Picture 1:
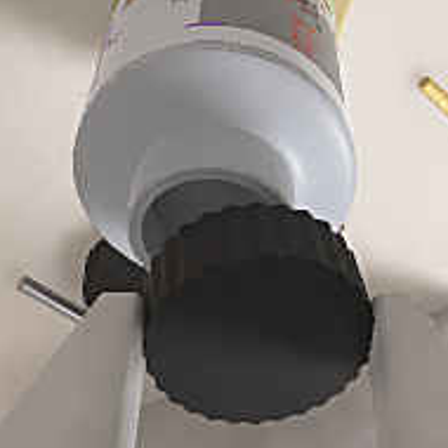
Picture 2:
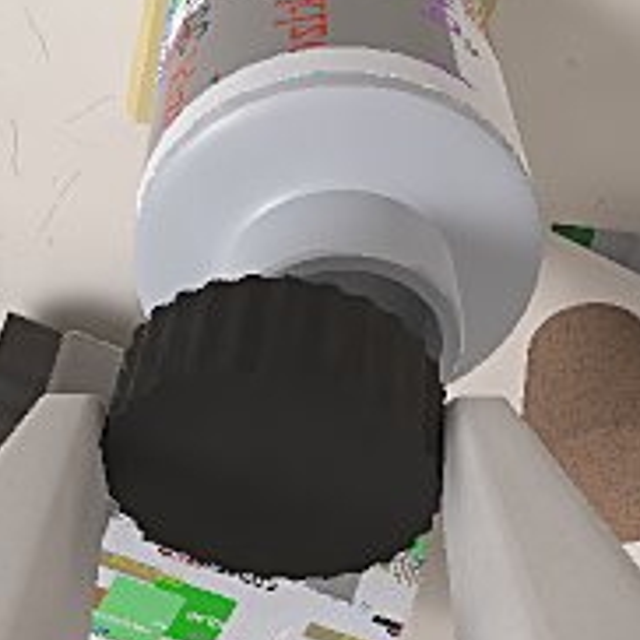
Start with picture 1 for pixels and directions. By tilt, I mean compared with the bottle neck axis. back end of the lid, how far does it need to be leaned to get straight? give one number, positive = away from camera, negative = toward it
+4.7°
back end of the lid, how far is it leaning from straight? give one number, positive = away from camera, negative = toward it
-4.7°
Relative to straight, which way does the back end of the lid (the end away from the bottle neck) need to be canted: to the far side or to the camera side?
Far side
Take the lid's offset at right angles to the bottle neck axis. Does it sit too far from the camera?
Yes.
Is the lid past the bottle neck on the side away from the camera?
Yes
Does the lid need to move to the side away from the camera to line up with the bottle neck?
No
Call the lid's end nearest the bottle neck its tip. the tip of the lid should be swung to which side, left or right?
right
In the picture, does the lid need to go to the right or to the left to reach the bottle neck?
It needs to go to the left.
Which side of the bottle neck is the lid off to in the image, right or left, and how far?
Right, 7.2 mm
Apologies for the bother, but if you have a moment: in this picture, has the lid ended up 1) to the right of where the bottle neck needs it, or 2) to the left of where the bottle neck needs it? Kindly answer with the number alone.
1
